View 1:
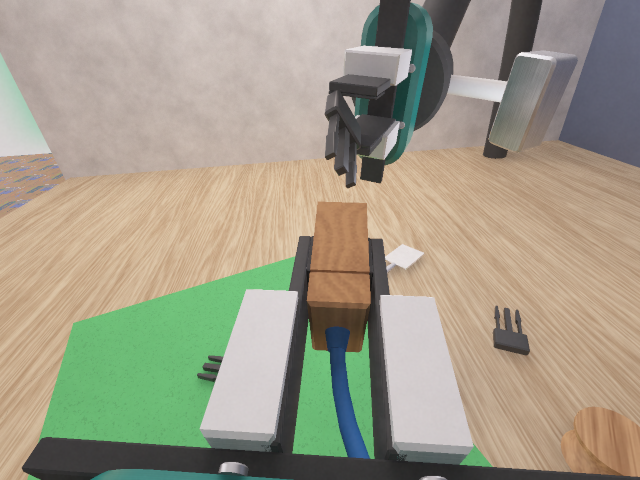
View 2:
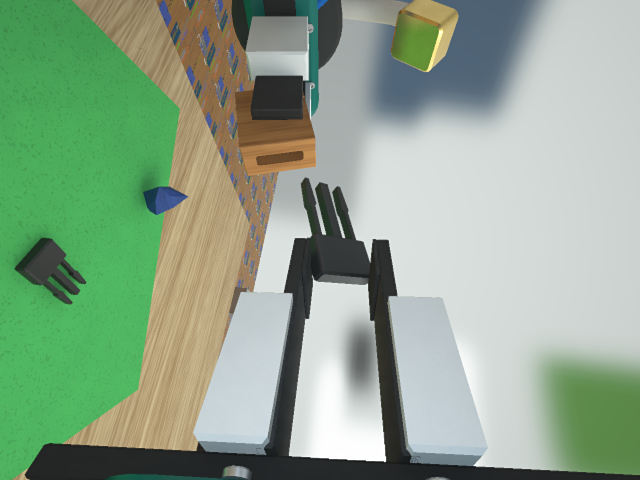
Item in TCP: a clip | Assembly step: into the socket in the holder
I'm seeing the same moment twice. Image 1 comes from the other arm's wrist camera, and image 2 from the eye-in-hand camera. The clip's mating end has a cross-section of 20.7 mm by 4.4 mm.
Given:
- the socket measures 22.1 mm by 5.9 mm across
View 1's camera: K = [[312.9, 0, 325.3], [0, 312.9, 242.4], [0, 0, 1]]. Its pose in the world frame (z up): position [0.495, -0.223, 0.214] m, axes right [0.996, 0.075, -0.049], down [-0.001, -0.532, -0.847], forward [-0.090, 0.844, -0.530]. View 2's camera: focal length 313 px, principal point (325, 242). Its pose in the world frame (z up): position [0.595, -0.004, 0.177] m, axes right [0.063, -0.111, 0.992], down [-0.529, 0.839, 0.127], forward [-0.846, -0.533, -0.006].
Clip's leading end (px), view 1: (341, 171)
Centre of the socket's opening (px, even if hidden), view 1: (341, 232)
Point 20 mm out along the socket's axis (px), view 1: (342, 199)
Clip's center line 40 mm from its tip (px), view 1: (344, 120)
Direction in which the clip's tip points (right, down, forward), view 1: [-0.07, 0.77, -0.64]
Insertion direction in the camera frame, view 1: [-0.06, 0.76, -0.64]
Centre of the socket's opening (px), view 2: (280, 158)
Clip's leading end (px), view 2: (320, 185)
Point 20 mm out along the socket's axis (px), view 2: (285, 190)
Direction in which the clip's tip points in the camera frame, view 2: [-0.20, -0.83, 0.52]
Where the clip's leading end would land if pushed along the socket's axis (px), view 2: (313, 155)
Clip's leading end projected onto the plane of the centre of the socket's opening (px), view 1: (339, 203)
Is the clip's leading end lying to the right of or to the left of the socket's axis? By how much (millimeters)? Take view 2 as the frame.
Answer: Right, 15.7 mm
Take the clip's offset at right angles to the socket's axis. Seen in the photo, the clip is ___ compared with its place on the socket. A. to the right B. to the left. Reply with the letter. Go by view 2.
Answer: A
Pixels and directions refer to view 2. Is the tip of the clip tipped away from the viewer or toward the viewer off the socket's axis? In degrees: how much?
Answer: Away, 1 degree
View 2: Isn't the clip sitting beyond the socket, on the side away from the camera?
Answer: Yes
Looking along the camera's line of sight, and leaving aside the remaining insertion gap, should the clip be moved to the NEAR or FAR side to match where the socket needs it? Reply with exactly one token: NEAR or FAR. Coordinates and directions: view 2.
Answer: NEAR
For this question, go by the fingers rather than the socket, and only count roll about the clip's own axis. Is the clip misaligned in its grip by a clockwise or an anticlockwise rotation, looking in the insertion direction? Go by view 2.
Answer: Clockwise
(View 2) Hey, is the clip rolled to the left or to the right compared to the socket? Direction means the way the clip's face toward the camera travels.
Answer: Right
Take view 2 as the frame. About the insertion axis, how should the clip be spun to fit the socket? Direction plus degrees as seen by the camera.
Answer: CCW 31°
